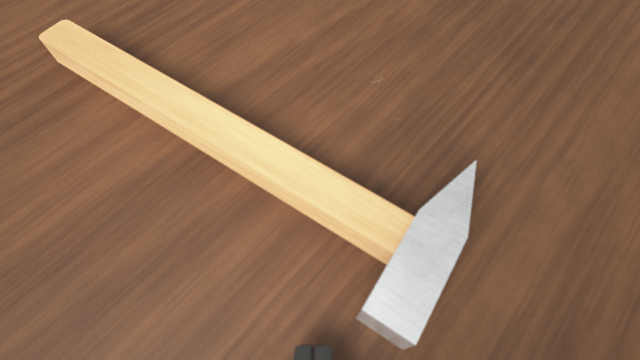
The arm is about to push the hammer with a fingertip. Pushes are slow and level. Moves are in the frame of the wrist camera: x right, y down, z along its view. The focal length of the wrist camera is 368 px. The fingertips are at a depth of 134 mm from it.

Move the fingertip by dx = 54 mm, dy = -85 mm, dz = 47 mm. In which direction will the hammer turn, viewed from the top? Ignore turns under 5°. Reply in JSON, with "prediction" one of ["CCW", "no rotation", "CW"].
{"prediction": "CW"}
